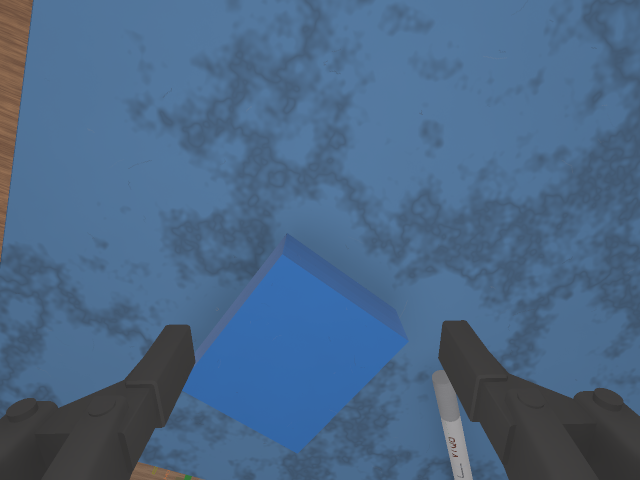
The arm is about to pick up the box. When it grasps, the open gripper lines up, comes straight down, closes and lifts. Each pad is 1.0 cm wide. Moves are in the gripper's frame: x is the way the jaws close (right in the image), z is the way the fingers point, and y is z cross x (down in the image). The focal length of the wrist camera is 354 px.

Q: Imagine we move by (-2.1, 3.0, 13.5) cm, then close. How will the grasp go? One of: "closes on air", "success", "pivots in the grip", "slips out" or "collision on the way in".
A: slips out
